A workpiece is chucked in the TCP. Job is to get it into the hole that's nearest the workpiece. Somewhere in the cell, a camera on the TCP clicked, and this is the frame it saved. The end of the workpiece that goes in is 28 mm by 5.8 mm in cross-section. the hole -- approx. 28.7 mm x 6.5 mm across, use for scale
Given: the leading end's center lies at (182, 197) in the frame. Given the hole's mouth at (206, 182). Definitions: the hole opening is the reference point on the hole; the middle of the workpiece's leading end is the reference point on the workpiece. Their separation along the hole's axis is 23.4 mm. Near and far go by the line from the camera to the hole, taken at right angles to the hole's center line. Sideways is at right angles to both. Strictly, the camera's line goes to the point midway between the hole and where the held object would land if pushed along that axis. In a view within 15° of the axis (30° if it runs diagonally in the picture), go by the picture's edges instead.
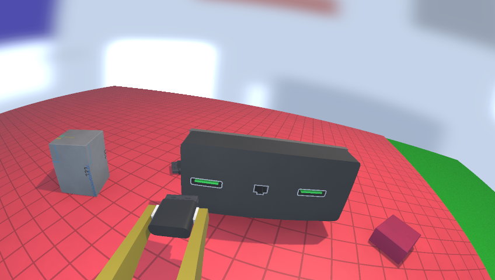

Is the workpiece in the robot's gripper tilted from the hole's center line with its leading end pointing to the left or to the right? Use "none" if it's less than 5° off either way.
none
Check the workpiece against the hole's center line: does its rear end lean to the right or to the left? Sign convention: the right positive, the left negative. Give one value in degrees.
0
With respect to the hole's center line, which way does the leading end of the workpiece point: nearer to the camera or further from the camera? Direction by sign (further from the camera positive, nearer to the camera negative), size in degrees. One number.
0
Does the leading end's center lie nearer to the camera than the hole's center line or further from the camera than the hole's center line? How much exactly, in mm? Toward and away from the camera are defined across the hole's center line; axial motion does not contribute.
7 mm further
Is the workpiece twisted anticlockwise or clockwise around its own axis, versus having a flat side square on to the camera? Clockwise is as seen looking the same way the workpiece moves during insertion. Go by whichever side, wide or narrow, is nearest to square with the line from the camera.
anticlockwise
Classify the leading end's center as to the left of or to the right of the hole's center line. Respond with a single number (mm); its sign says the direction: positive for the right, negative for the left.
-15
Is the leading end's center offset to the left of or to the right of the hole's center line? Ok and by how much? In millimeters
15 mm left
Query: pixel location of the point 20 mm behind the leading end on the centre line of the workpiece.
(176, 212)
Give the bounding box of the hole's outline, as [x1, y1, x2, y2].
[191, 178, 221, 187]
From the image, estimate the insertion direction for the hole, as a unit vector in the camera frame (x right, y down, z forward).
[0.00, -0.37, 0.93]
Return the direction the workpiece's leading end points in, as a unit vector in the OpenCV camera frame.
[0.00, -0.37, 0.93]
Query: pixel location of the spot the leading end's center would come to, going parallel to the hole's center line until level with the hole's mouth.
(188, 183)
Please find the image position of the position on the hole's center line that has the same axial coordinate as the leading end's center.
(201, 197)
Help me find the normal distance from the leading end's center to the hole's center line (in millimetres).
17
